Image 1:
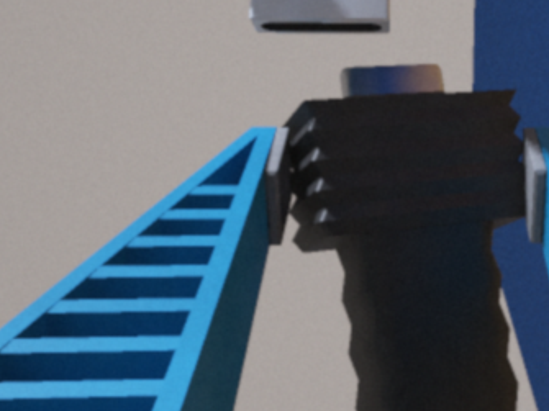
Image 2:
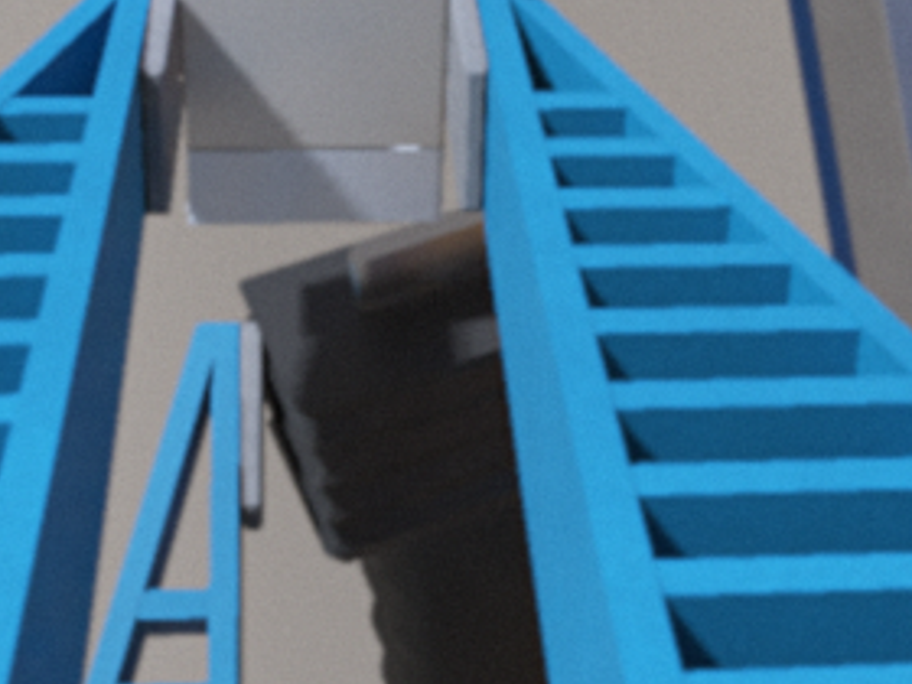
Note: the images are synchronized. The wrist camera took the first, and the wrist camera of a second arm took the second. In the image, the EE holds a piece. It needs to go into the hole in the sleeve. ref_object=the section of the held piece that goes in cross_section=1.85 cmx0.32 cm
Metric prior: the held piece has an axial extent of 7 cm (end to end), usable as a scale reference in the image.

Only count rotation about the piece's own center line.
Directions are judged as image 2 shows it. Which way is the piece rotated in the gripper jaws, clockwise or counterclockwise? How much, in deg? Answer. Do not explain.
18° counterclockwise

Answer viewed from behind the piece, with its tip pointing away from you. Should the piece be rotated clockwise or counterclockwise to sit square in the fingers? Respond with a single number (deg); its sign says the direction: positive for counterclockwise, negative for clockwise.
18

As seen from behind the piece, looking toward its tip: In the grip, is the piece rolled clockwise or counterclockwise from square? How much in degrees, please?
18° clockwise

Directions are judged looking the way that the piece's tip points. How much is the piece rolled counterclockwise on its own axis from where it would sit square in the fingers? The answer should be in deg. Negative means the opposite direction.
-18
